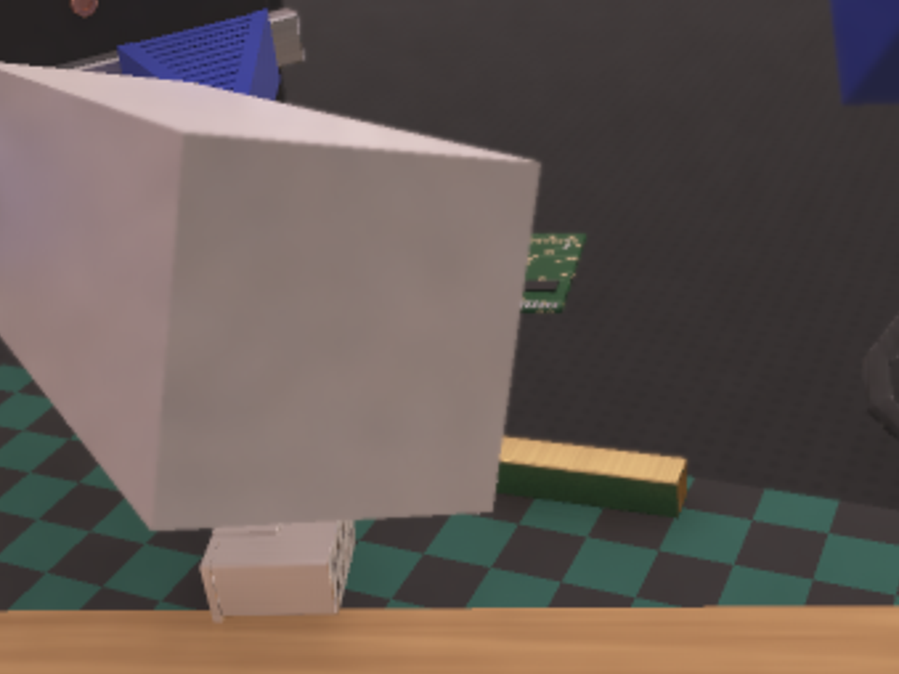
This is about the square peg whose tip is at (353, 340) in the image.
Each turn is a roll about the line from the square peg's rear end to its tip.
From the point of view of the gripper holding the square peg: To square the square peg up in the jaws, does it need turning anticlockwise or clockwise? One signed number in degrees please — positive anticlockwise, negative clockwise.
-19.7
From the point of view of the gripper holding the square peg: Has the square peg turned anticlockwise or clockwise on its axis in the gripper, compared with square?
Anticlockwise
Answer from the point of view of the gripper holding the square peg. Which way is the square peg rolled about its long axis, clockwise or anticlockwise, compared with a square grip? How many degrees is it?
19.7° anticlockwise
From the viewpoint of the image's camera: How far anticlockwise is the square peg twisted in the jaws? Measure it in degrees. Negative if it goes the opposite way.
-19.7
